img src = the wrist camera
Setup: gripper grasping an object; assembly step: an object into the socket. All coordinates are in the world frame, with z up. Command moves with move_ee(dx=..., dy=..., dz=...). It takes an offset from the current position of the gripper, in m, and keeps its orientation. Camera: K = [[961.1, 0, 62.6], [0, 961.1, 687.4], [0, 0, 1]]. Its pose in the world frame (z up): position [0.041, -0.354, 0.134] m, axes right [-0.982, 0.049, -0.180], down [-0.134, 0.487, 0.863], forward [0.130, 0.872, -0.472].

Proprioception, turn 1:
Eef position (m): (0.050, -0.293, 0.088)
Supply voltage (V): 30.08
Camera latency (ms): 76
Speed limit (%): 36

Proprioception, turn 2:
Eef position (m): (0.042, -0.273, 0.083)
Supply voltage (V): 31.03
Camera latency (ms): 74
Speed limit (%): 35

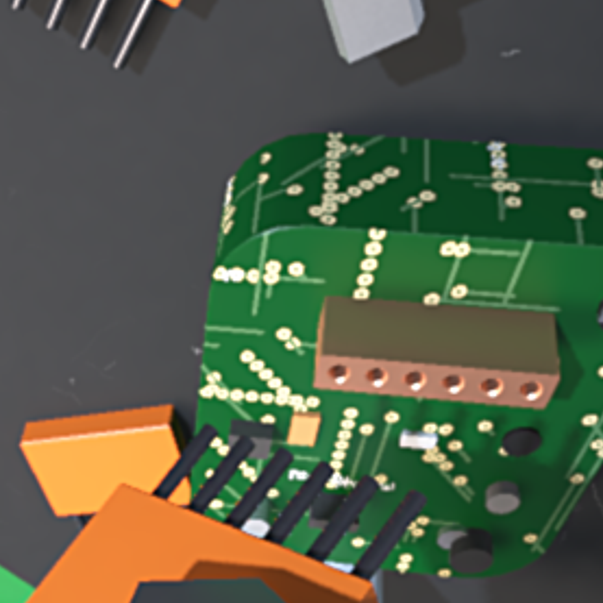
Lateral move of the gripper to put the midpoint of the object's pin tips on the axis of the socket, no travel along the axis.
move_ee(dx=-0.018, dy=0.021, dz=0.000)
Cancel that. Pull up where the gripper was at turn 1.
(0.050, -0.293, 0.088)
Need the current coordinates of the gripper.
(0.042, -0.273, 0.083)
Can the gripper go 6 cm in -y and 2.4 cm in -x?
move_ee(dx=-0.024, dy=-0.060, dz=0.000)
